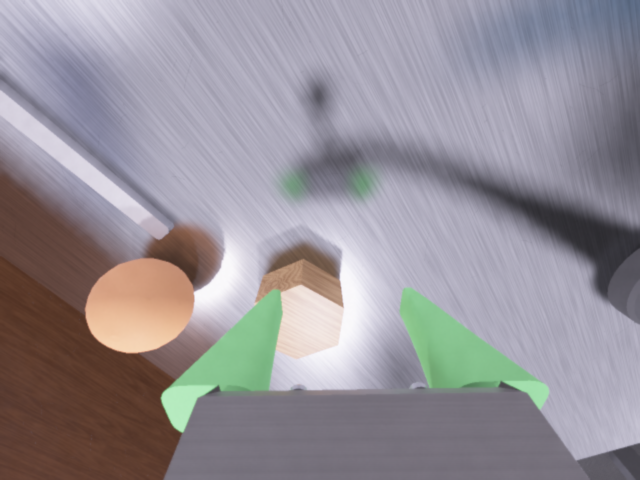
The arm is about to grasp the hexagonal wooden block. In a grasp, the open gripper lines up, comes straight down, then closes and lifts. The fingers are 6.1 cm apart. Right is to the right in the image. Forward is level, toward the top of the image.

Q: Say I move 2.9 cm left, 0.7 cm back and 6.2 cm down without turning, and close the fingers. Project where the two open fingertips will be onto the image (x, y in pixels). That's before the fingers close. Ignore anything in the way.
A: [253, 254] and [337, 252]

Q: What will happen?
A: The fingers miss it, and close on air.

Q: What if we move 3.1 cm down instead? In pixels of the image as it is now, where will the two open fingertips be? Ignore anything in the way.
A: [288, 268] and [387, 267]

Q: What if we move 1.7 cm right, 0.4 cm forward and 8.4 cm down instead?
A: [316, 227] and [394, 226]
